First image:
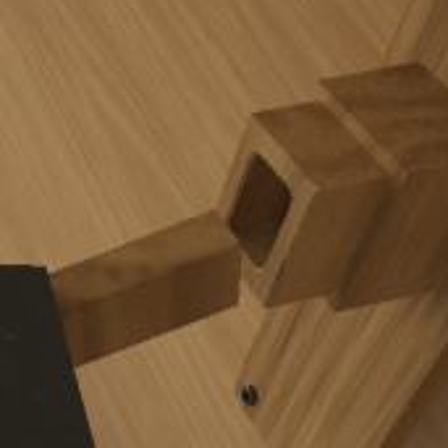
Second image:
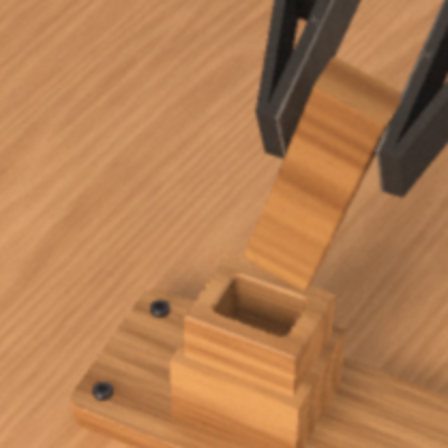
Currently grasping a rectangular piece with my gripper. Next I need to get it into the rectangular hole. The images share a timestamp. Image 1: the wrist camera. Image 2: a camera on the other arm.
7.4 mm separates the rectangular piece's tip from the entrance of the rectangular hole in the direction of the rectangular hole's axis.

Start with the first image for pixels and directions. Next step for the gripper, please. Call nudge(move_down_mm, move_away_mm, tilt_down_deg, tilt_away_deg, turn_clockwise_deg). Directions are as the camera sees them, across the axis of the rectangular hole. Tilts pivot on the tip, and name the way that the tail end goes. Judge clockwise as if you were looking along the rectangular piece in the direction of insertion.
nudge(-5.4, 2.5, -10, -11, 1)
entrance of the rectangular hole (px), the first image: [256, 213]
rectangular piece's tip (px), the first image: [225, 257]
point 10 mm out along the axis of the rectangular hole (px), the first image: [193, 226]
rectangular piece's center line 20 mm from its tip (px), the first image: [92, 309]
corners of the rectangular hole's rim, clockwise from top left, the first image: [253, 150], [292, 195], [258, 273], [223, 229]
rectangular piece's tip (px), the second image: [283, 259]
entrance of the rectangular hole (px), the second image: [260, 304]
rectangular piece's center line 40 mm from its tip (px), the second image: [348, 115]
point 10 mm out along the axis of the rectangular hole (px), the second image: [261, 267]
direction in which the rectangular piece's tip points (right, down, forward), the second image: [-0.27, 0.50, 0.82]
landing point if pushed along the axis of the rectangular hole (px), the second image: [281, 287]
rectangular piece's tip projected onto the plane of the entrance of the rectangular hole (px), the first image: [272, 248]

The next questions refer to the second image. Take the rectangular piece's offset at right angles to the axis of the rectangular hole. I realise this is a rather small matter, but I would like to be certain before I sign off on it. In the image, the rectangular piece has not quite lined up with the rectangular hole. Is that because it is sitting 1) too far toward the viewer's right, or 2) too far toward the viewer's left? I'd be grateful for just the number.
1

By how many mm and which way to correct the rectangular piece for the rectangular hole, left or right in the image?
3.9 mm left
